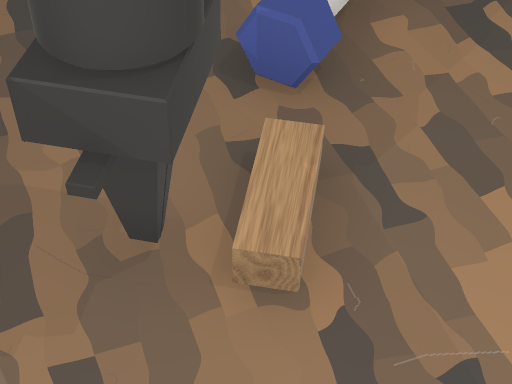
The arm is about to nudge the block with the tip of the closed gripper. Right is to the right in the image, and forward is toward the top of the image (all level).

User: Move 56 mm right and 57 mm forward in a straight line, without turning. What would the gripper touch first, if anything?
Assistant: The block
